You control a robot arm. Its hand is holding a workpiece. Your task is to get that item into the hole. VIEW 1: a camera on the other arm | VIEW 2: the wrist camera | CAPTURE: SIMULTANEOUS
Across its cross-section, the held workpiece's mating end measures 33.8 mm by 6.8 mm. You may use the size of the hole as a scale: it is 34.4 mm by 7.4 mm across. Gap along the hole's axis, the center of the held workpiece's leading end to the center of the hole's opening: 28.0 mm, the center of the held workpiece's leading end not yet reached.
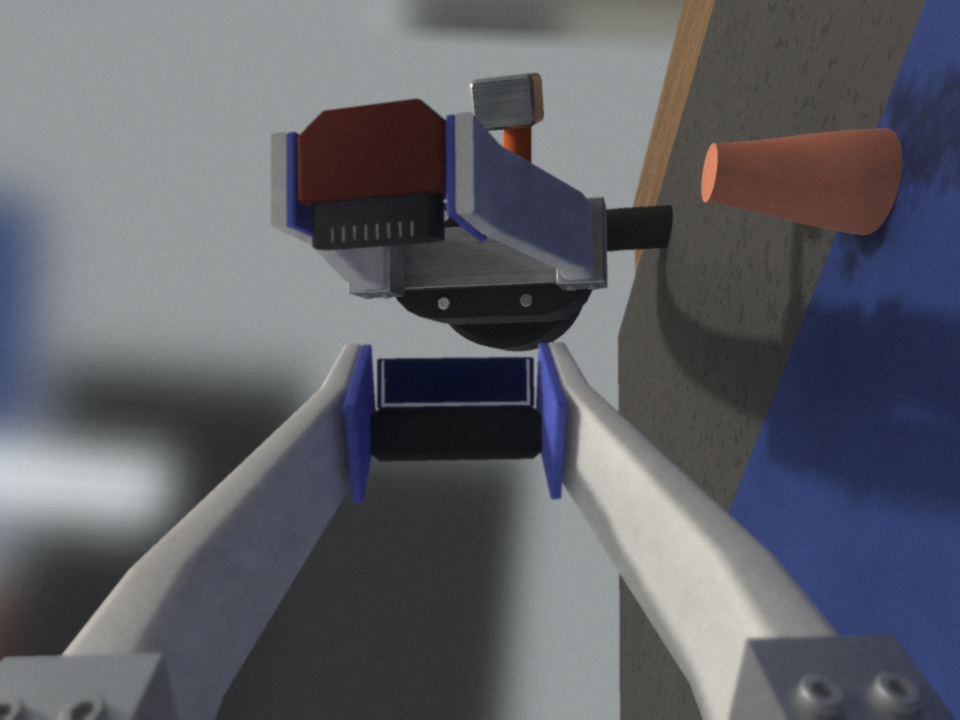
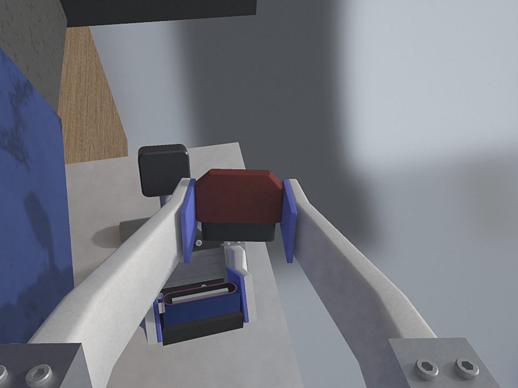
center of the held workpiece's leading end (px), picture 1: (377, 244)
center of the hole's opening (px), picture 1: (455, 358)
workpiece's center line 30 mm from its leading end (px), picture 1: (374, 121)
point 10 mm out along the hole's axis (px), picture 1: (455, 317)
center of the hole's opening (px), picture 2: (200, 293)
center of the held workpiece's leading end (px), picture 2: (238, 237)
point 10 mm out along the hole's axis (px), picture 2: (199, 276)
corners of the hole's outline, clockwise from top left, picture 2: (163, 294), (232, 281), (236, 291), (165, 305)
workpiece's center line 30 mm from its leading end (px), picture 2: (239, 178)
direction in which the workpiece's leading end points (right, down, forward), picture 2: [-0.04, 0.91, 0.42]
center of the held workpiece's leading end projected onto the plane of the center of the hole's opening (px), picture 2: (237, 285)
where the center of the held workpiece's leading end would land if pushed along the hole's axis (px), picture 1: (378, 359)
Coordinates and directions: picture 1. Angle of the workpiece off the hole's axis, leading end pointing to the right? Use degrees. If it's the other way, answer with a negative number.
+1
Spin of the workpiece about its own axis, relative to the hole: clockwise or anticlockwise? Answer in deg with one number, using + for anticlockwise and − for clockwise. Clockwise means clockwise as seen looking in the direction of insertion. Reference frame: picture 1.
-16
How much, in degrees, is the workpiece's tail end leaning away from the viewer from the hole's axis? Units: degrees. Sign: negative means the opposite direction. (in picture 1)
-1
